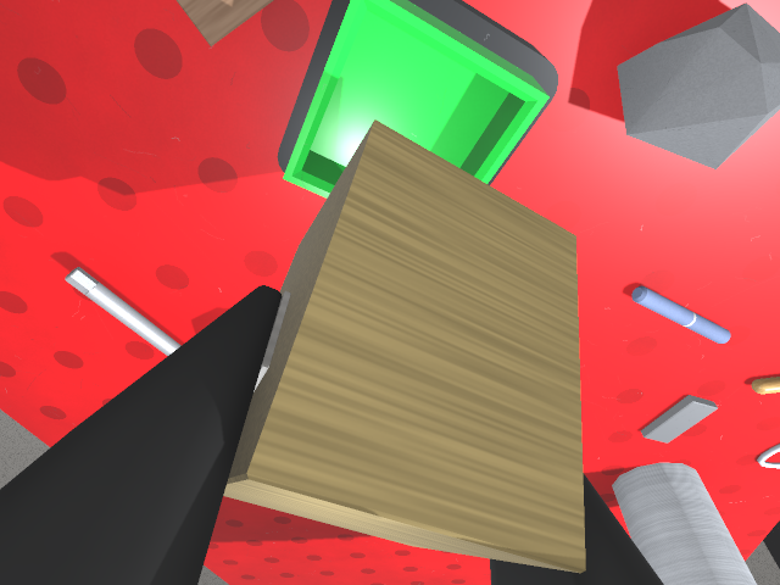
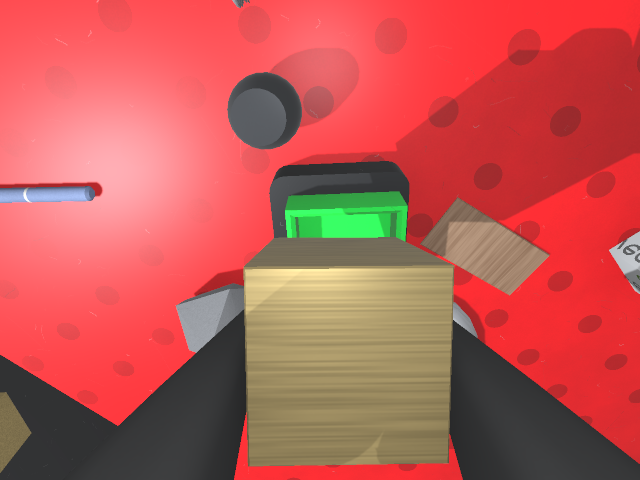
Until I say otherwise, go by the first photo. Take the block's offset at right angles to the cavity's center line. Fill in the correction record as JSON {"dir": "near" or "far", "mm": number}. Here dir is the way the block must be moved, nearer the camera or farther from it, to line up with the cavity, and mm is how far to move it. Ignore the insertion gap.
{"dir": "near", "mm": 8.6}
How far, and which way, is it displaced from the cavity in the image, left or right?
2.6 mm right
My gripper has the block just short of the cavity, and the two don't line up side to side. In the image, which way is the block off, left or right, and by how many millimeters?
Right, 2.6 mm
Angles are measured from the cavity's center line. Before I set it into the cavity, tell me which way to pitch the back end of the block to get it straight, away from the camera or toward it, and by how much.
Toward the camera by 17°
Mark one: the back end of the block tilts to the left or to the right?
left
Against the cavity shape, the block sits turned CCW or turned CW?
CW
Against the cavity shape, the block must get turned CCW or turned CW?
CCW
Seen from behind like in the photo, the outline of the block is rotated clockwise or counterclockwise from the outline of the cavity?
clockwise
